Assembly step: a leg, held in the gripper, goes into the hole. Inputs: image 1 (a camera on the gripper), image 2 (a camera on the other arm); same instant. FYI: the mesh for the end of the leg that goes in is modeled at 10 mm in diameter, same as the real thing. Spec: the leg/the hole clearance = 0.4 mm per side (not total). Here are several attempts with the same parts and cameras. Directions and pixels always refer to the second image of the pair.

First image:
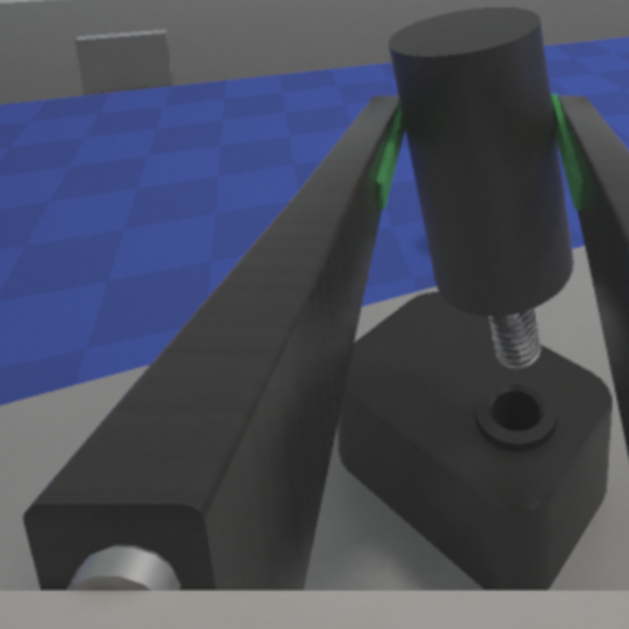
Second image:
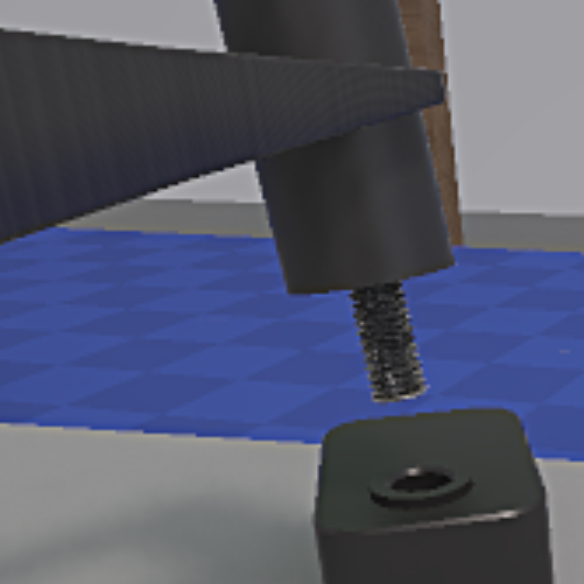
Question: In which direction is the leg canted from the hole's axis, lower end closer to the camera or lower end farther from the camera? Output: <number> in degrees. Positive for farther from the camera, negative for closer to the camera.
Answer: -6.5
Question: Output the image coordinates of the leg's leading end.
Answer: [400, 396]
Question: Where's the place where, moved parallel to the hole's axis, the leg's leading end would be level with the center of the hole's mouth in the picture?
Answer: [411, 483]

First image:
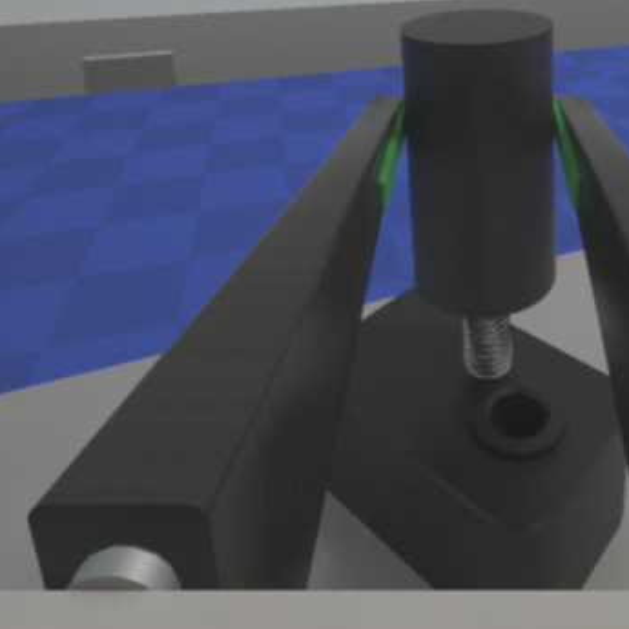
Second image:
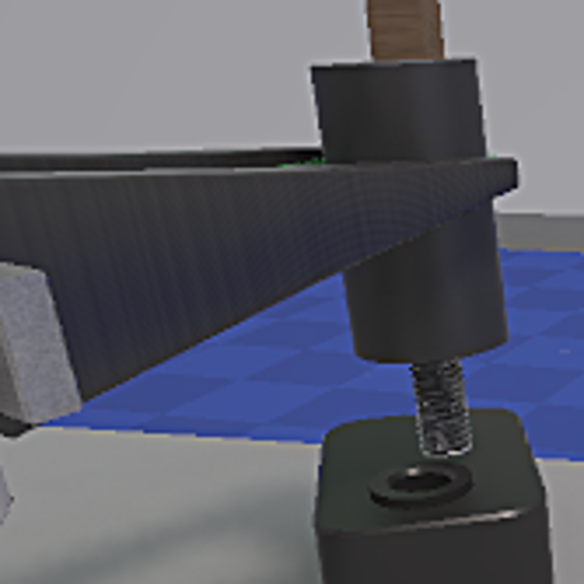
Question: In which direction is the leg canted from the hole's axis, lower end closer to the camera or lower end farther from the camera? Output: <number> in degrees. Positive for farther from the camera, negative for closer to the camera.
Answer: -1.5
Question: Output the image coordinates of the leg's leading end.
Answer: [447, 450]
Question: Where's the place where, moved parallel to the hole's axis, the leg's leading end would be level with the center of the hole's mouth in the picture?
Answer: [447, 454]

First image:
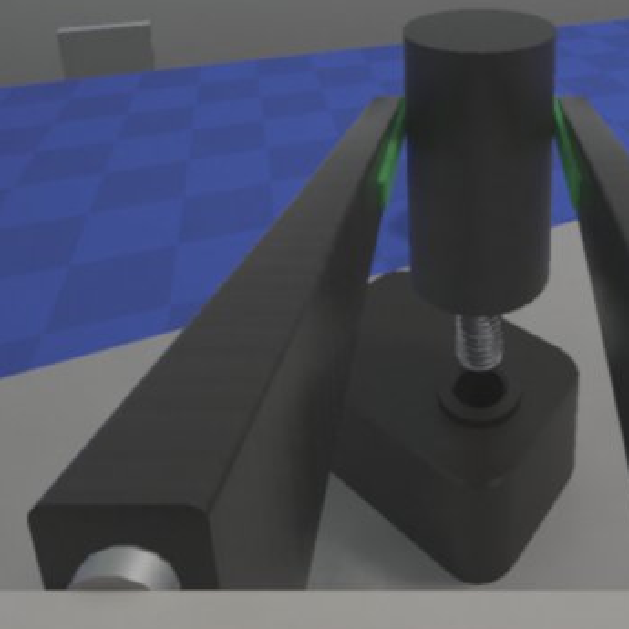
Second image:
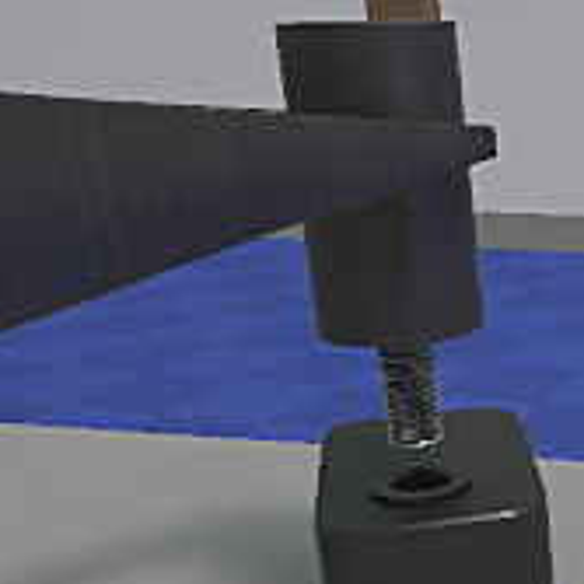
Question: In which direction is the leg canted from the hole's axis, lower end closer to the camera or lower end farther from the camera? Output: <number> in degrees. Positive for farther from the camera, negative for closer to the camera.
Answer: 0.0
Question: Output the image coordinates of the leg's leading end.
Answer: [416, 439]
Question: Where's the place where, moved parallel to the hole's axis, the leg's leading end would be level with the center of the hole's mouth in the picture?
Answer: [420, 479]
